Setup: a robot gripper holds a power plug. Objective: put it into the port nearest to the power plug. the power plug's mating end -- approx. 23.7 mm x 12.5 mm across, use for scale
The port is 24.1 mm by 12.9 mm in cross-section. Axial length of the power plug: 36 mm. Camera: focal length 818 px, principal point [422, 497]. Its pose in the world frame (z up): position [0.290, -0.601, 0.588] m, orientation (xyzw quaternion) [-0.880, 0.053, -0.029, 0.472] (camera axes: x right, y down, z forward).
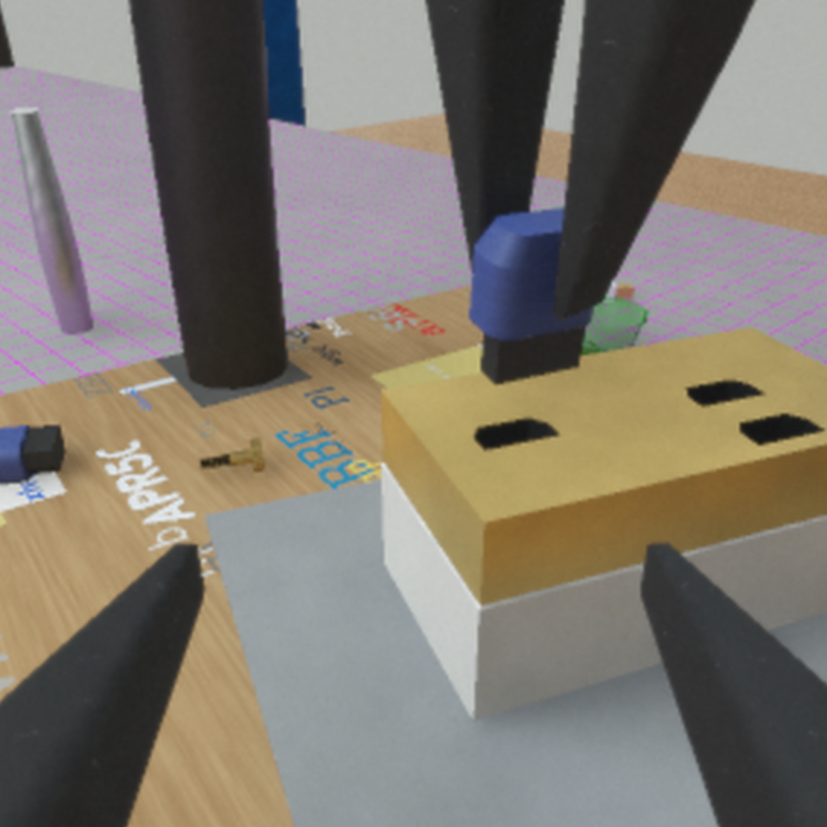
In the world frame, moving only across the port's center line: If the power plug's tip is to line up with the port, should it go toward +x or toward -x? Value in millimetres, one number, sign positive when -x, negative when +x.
-3.1
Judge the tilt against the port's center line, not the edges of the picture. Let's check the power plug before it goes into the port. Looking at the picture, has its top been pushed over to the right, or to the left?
Right
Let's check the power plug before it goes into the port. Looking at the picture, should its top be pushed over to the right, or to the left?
Left
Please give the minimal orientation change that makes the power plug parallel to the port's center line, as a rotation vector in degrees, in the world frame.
[-5, -2, 0]
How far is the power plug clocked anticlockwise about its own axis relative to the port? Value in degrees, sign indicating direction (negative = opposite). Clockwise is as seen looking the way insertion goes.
4.0
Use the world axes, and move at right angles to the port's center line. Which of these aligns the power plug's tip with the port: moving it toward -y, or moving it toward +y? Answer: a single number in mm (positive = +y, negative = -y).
18.5
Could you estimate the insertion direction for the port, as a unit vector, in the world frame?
[0.00, 0.00, -1.00]
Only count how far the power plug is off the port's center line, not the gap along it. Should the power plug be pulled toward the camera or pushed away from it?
pushed
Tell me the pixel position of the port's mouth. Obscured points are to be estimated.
[513, 432]
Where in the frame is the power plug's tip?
[524, 364]
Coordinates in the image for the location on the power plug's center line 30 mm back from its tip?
[540, 246]
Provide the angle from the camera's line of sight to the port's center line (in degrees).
61.2°
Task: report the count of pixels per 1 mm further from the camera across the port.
1.7
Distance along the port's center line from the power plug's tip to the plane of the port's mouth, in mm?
29.4 mm
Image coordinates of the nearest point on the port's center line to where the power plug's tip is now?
[520, 335]
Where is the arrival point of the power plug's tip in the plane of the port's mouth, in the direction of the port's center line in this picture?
[516, 466]
